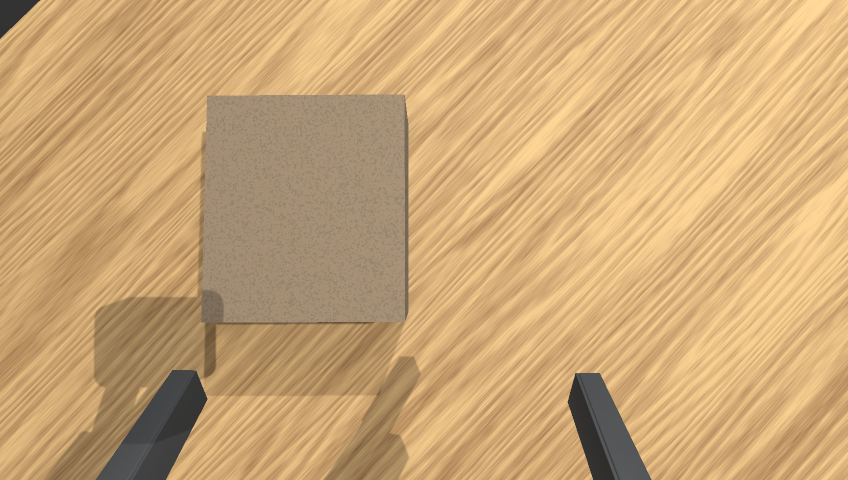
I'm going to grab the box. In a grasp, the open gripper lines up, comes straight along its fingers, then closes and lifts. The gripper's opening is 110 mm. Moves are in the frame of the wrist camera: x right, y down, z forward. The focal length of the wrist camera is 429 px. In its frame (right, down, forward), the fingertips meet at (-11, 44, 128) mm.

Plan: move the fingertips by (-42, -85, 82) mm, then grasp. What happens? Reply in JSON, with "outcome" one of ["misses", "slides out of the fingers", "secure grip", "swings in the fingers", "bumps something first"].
{"outcome": "secure grip"}

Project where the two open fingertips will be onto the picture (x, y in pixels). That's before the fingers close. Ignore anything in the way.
(203, 154) and (427, 155)

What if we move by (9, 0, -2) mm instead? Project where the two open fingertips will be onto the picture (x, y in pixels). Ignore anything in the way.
(230, 386) and (604, 389)

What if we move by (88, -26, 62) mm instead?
(472, 278) and (720, 280)

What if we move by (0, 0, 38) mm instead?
(253, 351) and (537, 353)

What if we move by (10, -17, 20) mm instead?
(261, 317) and (580, 319)
